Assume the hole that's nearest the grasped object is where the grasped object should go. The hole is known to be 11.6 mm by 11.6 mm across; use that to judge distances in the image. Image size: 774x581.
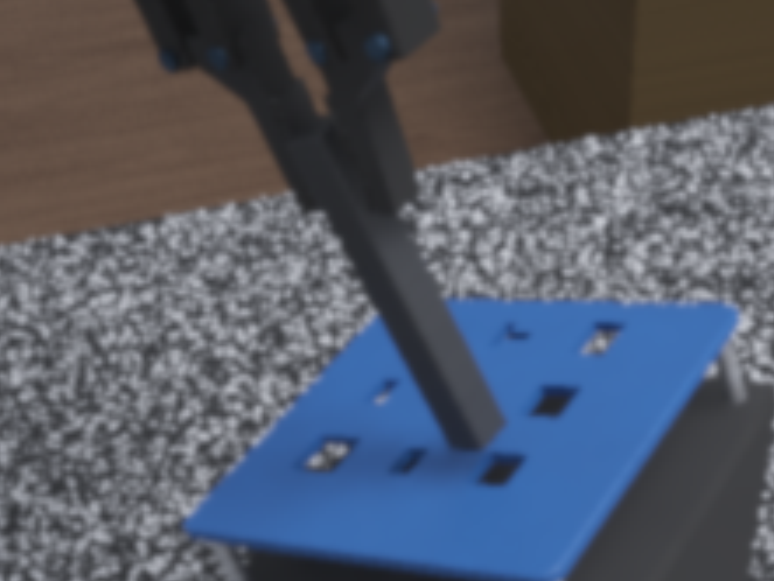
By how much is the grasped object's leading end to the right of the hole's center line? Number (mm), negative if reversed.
-0.8

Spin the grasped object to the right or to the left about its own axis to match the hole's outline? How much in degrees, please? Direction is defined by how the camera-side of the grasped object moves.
Hard to tell from this view: probably between 1° left and 30° right. A closer look or another angle would help.

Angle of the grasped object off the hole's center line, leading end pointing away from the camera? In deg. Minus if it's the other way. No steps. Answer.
-5

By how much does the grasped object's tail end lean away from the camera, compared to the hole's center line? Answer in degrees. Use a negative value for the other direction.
5

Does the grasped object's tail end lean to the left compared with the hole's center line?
yes

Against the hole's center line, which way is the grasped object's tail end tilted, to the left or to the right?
left
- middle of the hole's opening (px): (496, 469)
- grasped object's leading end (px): (479, 436)
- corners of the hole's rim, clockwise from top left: (488, 451), (529, 454), (504, 487), (462, 483)
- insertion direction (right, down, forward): [0.30, 0.73, 0.61]
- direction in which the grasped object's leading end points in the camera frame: [0.40, 0.74, 0.54]
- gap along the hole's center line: 7.9 mm
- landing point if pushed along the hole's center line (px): (490, 464)
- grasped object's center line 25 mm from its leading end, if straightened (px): (441, 343)
